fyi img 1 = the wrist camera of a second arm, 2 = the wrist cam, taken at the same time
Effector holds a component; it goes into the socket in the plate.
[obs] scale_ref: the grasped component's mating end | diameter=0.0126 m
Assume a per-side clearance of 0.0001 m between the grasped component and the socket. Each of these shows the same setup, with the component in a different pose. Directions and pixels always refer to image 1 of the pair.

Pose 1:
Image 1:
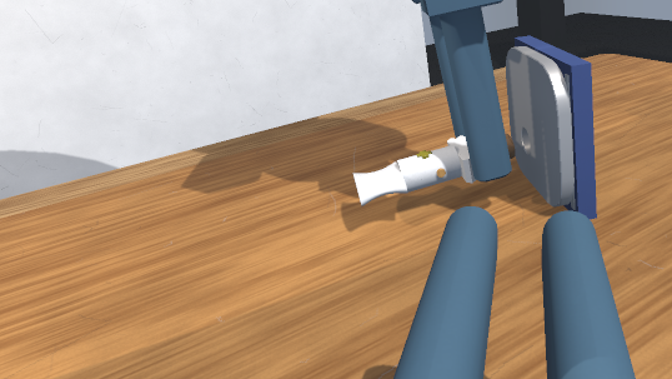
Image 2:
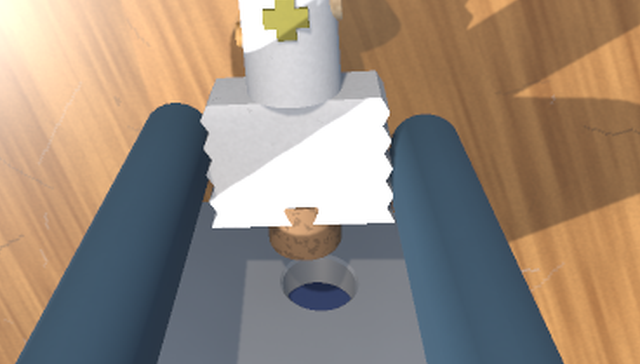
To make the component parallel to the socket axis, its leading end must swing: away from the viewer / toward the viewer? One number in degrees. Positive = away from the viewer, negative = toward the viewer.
-2

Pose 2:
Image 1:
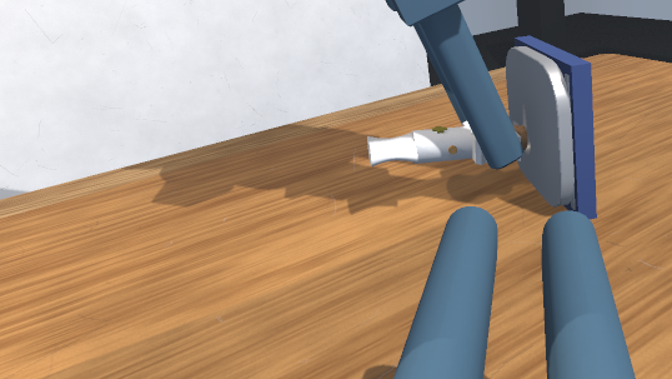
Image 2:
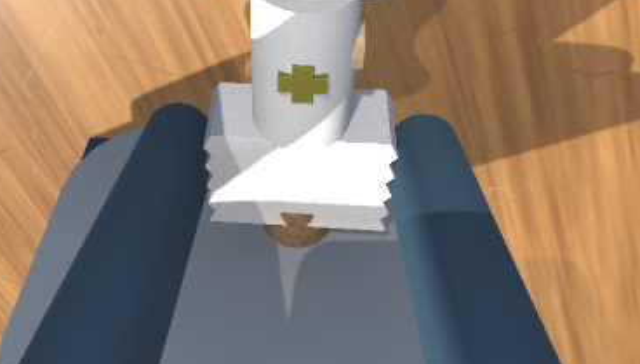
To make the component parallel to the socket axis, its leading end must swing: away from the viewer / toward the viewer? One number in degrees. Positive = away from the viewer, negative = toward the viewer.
-2

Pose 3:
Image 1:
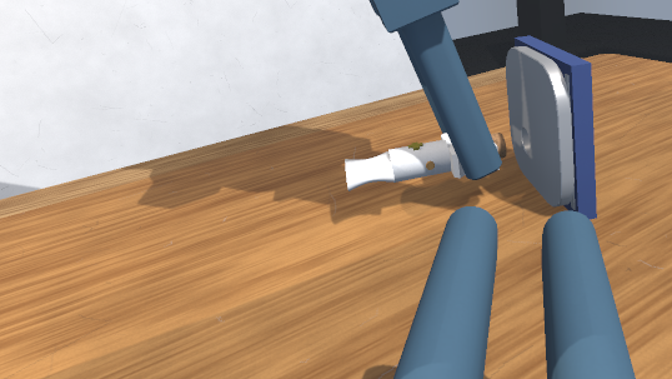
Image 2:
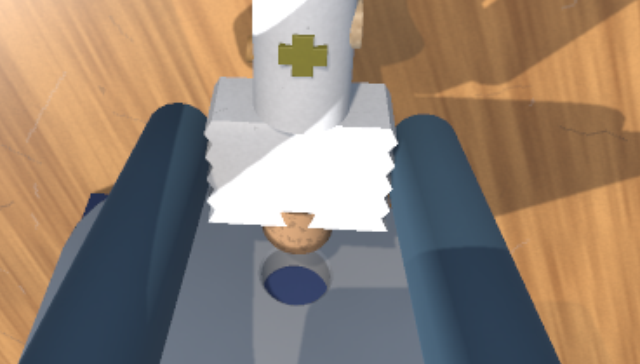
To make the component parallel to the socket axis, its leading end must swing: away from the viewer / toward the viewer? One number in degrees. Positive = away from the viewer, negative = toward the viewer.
0

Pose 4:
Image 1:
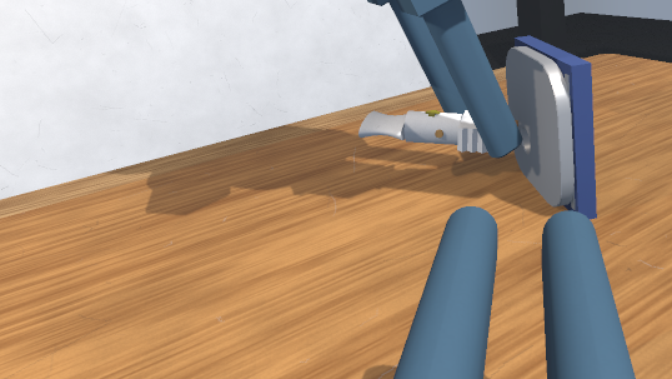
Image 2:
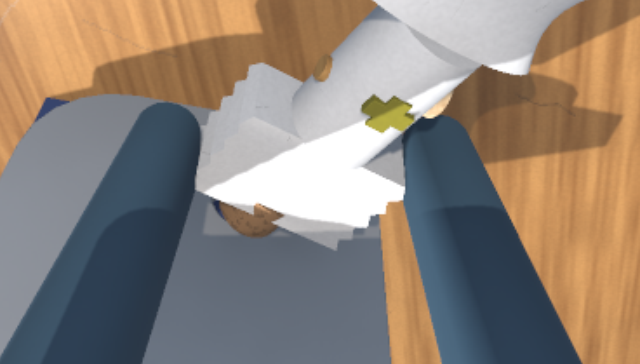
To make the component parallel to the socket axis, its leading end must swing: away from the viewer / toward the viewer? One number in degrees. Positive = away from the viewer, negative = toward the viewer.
17
